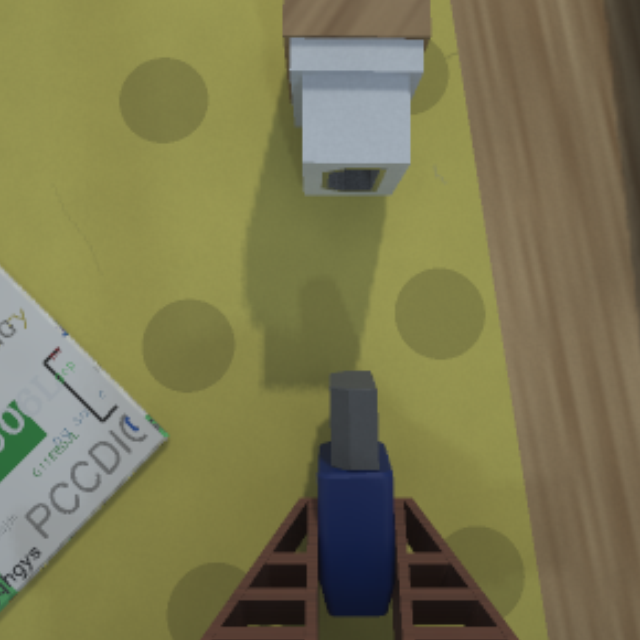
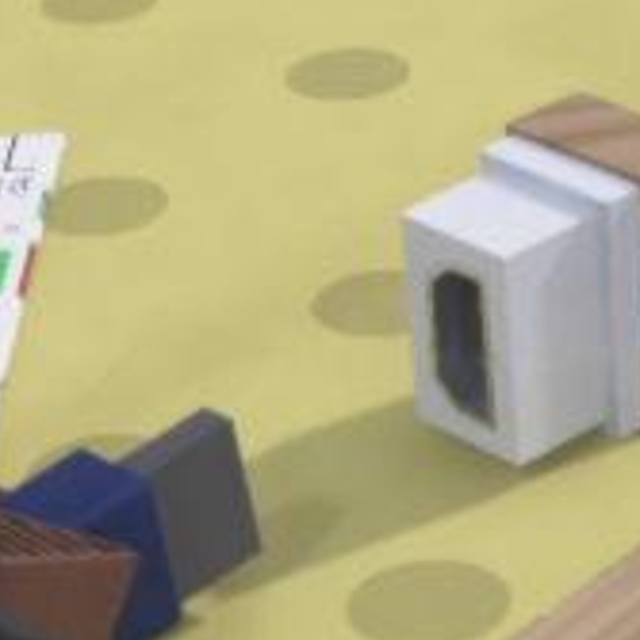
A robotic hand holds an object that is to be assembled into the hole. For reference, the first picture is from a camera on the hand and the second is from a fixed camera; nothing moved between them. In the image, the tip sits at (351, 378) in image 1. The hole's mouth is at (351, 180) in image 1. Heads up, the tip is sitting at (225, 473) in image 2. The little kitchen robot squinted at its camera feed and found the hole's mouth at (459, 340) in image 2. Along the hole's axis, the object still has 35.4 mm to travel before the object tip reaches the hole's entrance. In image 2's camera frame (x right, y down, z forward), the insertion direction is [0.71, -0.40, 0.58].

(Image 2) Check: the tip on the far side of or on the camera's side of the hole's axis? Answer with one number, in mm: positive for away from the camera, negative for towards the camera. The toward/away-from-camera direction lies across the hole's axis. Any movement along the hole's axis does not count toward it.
1
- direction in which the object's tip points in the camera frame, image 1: [-0.02, -1.00, 0.02]

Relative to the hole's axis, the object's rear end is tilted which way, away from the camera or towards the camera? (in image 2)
away

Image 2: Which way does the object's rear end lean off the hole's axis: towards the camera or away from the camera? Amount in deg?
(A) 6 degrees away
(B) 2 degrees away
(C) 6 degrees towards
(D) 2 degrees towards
B
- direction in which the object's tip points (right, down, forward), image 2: [0.69, -0.49, 0.54]
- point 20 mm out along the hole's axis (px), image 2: (329, 405)

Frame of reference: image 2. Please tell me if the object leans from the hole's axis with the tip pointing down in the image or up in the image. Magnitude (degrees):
up, 5 degrees

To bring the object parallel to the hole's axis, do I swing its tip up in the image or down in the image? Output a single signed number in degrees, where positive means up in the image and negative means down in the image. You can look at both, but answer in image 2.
-5
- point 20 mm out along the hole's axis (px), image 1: (352, 291)
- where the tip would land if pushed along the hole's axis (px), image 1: (351, 183)
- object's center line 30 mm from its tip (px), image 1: (355, 549)
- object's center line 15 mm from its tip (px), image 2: (122, 540)
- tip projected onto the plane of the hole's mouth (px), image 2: (460, 354)
